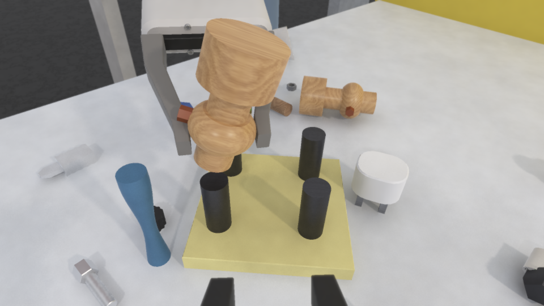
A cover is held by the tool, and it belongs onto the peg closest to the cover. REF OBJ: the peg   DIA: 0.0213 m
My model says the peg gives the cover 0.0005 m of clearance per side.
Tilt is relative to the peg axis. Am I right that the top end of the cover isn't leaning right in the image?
No

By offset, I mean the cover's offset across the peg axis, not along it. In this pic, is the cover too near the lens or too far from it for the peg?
Too far

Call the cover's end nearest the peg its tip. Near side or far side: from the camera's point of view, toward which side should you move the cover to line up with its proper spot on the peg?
Near side

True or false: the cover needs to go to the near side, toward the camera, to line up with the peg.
True
